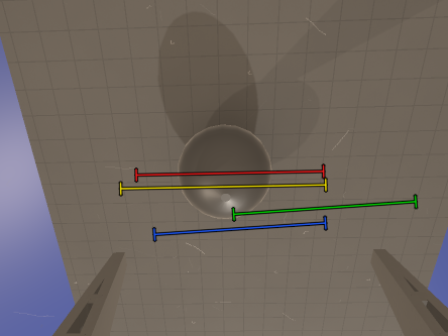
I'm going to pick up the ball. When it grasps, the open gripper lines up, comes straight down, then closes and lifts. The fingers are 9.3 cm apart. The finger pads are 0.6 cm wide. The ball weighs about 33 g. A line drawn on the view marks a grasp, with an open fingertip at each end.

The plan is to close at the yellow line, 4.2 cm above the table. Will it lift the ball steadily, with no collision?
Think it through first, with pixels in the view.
Open fingertips: [120, 188] and [325, 184]
Way in: clear.
The fingers overlap it by 0.5 cm from their tips.
They meet a corner or a slope.
That's too steep for friction to hold.
Answer: No.
